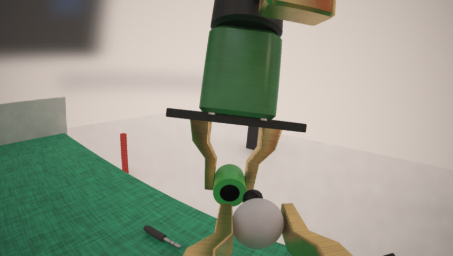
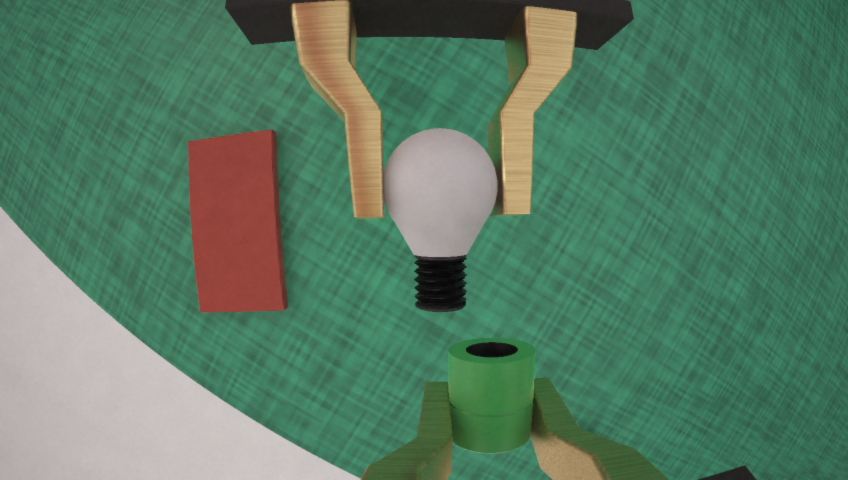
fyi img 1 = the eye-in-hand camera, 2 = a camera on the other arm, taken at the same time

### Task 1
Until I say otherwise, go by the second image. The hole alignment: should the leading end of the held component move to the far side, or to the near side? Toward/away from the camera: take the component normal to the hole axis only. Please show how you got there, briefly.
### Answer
The second image: leading end at [440, 306], hole at [491, 349]
The first image: leading end at [252, 197], hole at [229, 193]
Let g be the gap along the axis, d the offset away from the second image's camera, and s the offset to the right in the second image
s ≈ -12.1 mm
In the second image it looks 9.7 mm out along the axis: 0.96 g + 0.29 d + 0.02 s = 9.7
In the first image it looks 3.0 mm out along the axis: 0.51 g + 0.84 d - 0.2 s = 3.0
Solving: g = 12.4 mm, d = -6.9 mm
Answer: Far side
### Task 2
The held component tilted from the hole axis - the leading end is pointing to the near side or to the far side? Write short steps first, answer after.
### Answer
If it were straight, the held component would be seen about 79° from end-on
It's seen about 76° from end-on
Its rear end leans 79 - 76 = 3° to the near side, so its leading end points to the far side
Answer: Far side
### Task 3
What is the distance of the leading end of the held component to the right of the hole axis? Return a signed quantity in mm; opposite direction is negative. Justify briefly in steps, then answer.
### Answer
Leading end at [440, 306], hole at [491, 349]
Gap along the axis ≈ 12.5 mm
Pushed straight in, it lands at [441, 358]
Its miss has a component of 50.6 px left
Scale that way ≈ 4.18 px/mm
Offset = 50.6 / 4.18 = 12.1 mm
Answer: -12.1
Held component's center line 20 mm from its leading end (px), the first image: [256, 216]
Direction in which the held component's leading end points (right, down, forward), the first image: [0.01, -0.19, 0.98]
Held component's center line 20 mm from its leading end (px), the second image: [440, 217]
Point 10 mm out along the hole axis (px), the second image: [492, 310]
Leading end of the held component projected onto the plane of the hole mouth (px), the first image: [250, 187]
